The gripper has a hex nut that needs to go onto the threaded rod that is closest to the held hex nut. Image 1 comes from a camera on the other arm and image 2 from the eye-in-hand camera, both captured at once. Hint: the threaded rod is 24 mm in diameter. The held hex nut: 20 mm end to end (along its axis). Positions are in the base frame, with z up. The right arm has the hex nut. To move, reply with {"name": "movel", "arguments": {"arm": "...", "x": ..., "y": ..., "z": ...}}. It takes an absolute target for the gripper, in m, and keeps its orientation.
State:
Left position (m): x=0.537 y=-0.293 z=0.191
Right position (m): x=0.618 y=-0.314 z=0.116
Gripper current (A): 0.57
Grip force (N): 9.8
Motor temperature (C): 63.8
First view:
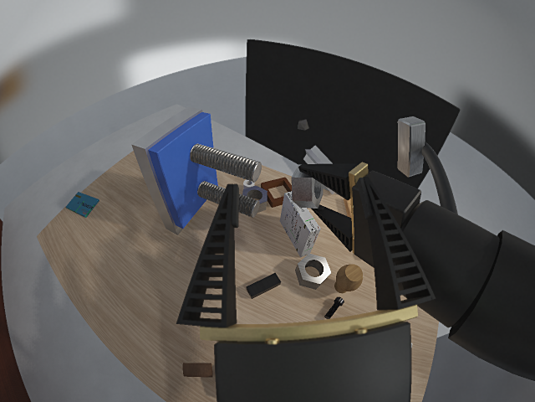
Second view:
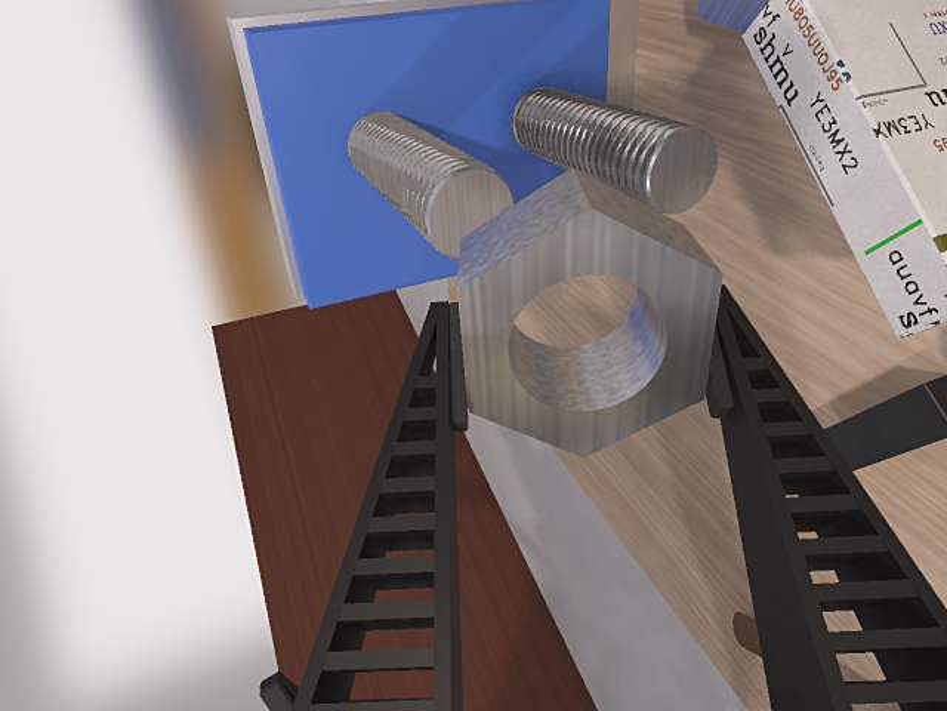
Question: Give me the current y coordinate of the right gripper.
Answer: -0.314 m
